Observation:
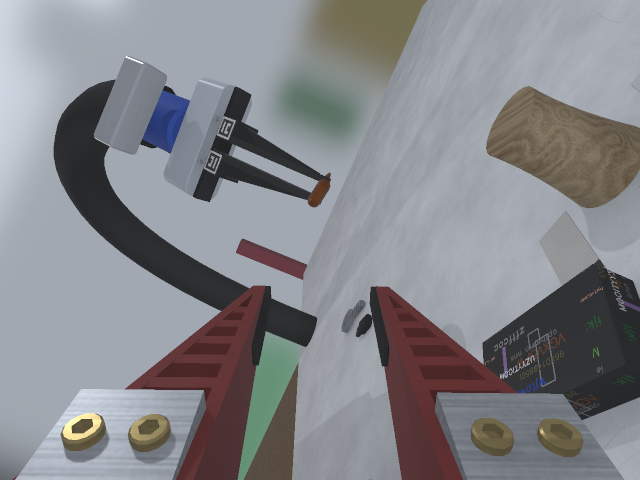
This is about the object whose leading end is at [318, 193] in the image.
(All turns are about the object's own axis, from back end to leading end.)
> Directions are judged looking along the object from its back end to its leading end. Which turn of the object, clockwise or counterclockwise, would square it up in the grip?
clockwise
